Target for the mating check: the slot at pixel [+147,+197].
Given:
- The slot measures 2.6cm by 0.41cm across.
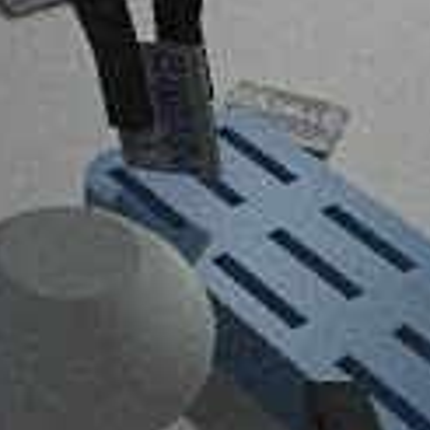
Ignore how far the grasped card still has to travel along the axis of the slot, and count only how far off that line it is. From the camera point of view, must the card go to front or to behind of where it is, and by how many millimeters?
To front, 2.8 mm

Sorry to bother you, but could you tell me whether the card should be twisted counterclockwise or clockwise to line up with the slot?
Clockwise

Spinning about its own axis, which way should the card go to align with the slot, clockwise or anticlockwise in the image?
It should go clockwise.

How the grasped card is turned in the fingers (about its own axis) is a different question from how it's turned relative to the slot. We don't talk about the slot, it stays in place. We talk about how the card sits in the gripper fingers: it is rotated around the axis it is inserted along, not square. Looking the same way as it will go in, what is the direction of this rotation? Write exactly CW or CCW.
CCW

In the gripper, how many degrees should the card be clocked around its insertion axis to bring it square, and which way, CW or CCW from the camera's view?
29° CW

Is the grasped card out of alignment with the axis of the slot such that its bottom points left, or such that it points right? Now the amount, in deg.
Right, 14 degrees

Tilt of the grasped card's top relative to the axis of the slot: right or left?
Left

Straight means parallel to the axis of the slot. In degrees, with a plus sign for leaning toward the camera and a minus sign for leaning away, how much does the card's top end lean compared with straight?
-4°

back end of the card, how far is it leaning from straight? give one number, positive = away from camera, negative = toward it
+4°

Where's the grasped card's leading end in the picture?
(173, 171)

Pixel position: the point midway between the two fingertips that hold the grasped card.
(163, 120)

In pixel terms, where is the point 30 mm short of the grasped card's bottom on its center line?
(151, 52)

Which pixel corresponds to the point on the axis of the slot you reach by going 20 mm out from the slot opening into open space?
(153, 123)

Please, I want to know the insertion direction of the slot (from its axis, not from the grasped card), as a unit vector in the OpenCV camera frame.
[-0.05, 0.78, 0.63]

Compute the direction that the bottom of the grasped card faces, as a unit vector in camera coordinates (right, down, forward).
[0.18, 0.82, 0.54]

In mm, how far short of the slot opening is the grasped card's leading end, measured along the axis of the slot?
5.8 mm

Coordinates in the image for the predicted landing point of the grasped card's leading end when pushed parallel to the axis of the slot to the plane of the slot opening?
(171, 192)

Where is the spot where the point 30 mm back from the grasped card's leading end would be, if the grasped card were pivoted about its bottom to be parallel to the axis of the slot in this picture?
(185, 56)
